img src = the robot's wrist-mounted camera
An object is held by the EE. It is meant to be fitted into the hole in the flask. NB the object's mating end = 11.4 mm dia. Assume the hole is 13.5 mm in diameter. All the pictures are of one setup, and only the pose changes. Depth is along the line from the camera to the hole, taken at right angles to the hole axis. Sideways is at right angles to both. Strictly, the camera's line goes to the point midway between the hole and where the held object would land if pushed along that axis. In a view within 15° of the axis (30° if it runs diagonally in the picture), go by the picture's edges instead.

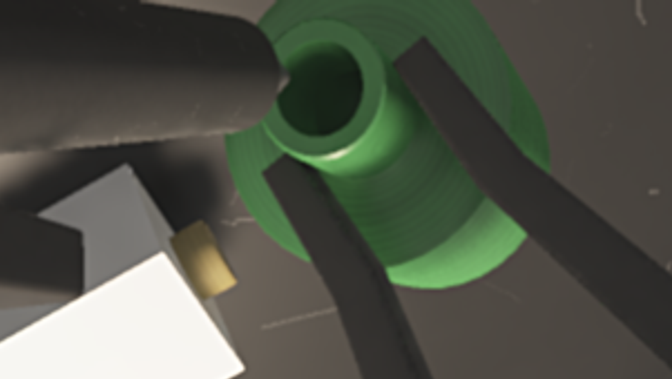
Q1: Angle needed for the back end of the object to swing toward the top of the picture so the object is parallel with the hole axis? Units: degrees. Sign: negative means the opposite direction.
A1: 11.5
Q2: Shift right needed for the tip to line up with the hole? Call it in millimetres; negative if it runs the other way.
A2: 2.5

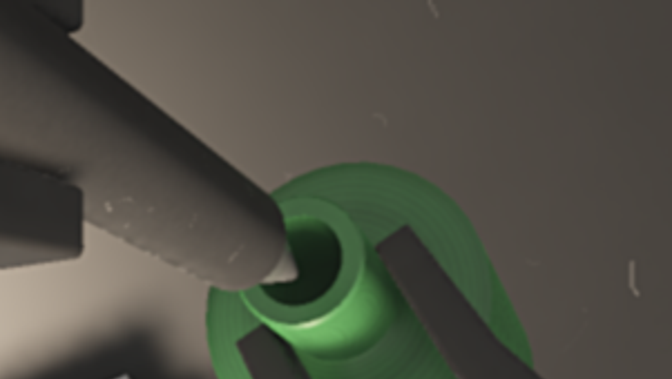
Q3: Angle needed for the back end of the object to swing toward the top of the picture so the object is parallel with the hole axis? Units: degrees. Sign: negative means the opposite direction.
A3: 5.7
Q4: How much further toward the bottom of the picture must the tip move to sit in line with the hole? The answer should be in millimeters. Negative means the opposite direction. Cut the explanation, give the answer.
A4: -2.8
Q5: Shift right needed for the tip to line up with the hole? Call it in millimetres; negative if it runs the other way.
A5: 0.0

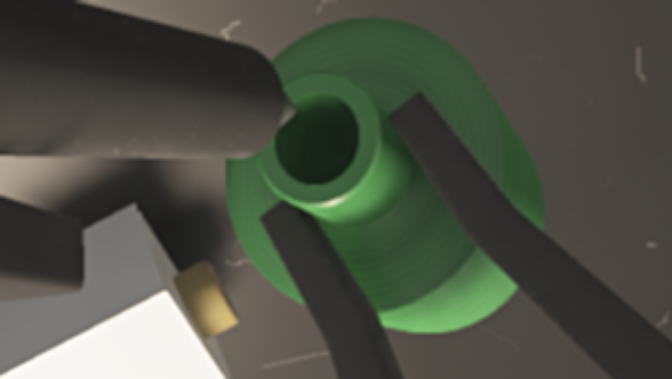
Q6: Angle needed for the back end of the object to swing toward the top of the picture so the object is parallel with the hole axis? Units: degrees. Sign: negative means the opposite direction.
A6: 10.7
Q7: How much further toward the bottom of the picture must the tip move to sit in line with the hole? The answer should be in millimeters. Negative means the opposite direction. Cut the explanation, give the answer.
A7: 1.5
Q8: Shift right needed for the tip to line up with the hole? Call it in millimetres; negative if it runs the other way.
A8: 0.1

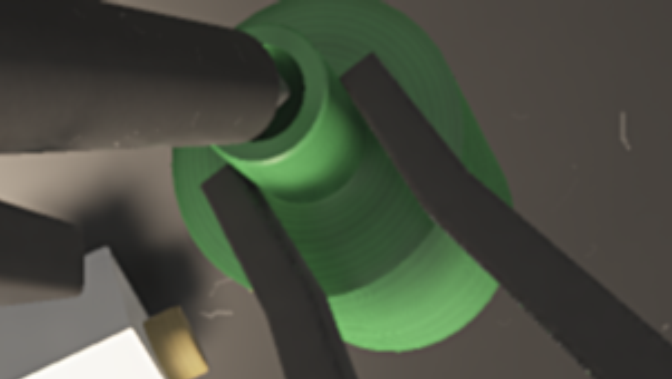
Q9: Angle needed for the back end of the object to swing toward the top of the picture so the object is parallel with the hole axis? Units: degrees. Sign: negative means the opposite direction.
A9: 18.5
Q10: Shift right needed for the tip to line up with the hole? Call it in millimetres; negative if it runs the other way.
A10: -3.4

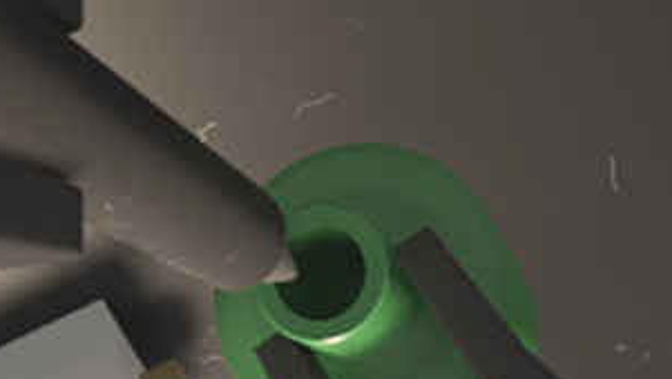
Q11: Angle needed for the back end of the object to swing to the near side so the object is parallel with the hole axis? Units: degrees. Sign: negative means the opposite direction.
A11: 3.6
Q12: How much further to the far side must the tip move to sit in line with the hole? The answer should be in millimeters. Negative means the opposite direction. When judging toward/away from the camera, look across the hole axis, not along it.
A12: -3.7
